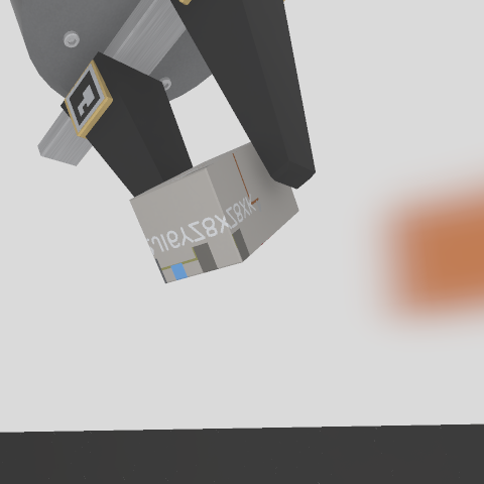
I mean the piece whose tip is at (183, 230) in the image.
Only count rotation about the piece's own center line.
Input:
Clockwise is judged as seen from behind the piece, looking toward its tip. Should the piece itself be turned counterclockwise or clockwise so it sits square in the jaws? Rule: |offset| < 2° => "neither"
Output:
clockwise
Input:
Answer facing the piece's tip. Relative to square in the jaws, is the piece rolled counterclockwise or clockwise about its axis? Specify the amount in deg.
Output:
20° clockwise
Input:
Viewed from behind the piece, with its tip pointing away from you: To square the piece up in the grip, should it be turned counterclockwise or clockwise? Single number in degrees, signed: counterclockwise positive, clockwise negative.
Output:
-20
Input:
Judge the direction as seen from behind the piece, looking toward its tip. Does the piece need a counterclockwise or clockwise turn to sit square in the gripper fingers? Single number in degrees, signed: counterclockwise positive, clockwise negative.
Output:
-20
